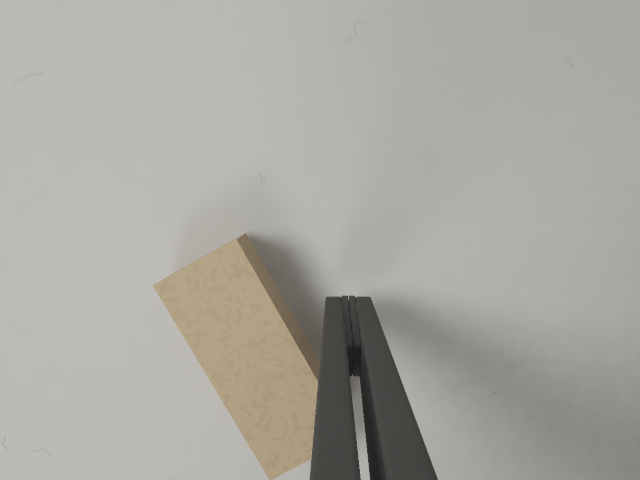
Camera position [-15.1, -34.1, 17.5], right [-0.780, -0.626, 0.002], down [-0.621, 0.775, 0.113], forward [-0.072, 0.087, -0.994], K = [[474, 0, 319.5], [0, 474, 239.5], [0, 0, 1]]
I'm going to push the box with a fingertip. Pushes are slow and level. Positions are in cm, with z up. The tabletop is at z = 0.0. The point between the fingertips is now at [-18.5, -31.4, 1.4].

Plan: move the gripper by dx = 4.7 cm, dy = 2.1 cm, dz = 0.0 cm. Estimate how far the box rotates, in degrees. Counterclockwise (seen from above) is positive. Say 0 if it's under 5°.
29
